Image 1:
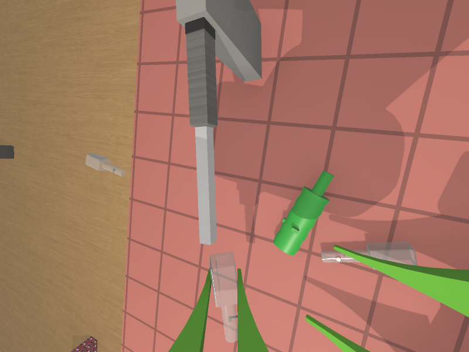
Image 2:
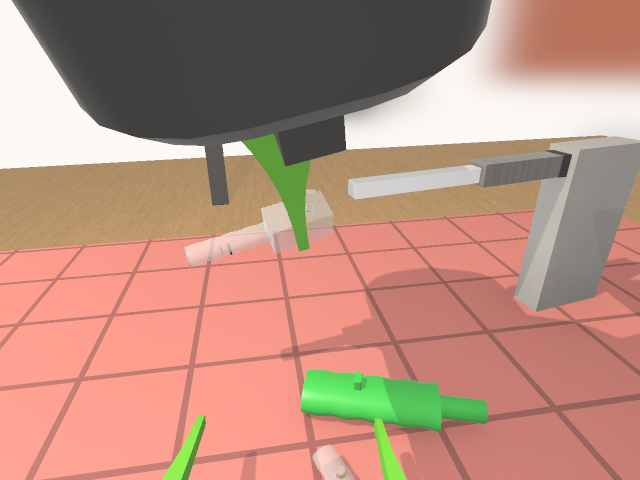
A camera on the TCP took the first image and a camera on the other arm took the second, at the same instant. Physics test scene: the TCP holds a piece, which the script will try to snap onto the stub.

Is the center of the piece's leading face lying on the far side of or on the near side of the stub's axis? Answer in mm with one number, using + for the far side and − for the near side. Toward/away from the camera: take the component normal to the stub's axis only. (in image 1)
4.0
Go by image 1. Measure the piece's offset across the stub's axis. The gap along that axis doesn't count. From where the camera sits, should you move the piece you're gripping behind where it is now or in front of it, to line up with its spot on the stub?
In front
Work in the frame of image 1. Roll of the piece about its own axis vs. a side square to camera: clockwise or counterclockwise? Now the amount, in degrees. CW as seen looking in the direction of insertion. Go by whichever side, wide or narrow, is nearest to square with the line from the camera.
2 degrees counterclockwise
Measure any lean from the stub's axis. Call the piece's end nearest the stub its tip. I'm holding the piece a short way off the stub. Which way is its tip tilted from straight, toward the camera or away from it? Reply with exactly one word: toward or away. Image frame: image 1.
toward
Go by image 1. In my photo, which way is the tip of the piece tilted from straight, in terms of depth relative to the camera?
Toward the camera
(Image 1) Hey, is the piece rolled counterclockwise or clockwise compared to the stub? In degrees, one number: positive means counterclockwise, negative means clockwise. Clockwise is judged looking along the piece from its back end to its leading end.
-29
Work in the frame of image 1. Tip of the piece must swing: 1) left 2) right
2
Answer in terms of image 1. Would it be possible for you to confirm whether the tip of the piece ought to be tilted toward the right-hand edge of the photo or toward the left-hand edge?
It ought to be tilted toward the right-hand edge.
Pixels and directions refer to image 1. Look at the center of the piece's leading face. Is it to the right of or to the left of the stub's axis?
Right
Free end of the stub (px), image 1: [208, 242]
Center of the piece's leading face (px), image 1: [222, 259]
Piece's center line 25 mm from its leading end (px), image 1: [226, 297]
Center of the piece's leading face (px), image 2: [326, 212]
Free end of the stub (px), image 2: [350, 189]
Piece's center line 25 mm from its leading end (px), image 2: [265, 232]
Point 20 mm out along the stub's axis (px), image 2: [303, 195]
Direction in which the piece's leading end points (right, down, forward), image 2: [0.93, -0.31, 0.19]
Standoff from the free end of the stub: 11.8 mm
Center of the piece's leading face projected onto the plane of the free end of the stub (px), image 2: [354, 208]
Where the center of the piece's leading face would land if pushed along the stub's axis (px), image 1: [221, 238]
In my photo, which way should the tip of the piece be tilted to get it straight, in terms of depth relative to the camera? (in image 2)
Away from the camera
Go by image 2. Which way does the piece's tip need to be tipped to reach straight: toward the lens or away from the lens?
Away from the lens, by 3°.
